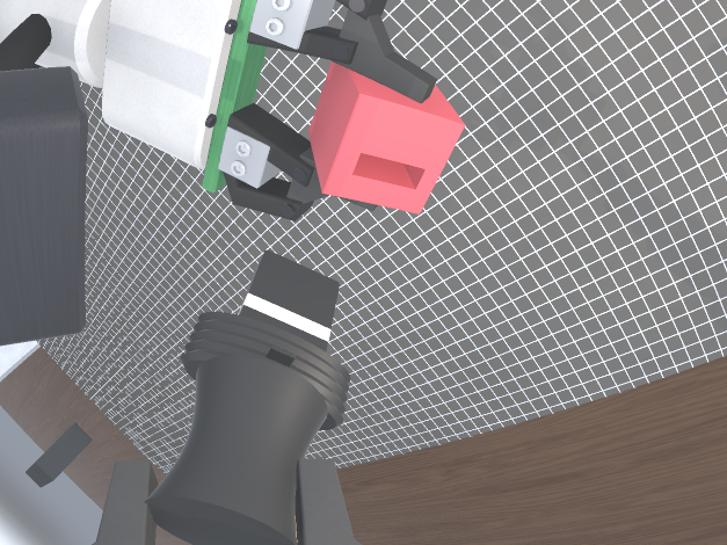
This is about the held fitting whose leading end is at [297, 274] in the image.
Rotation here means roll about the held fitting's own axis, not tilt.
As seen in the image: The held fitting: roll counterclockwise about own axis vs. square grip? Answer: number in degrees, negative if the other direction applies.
-19

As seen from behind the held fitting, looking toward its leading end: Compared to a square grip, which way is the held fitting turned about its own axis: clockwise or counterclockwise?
Clockwise

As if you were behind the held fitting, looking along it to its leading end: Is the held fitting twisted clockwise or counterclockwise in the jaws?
Clockwise
